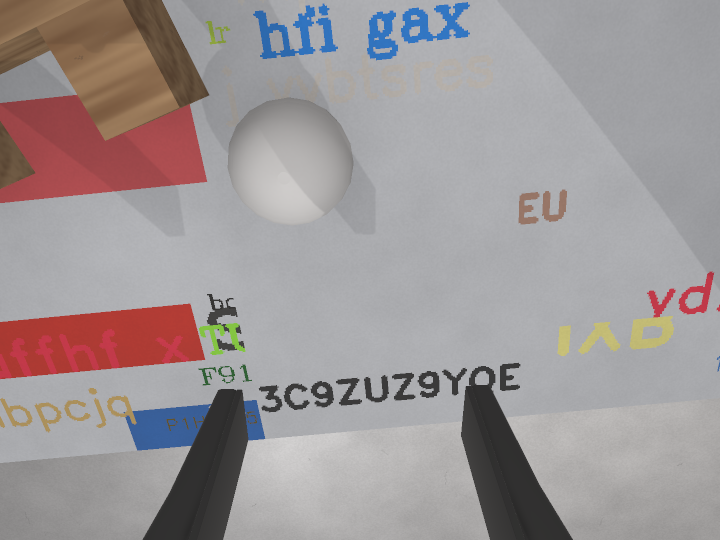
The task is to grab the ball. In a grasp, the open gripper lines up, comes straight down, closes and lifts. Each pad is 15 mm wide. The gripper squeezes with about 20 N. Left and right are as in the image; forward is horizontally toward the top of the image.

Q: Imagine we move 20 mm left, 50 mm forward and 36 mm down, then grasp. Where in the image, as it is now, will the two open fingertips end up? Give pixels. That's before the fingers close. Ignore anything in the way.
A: (178, 173) and (376, 171)

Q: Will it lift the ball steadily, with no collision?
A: Yes.
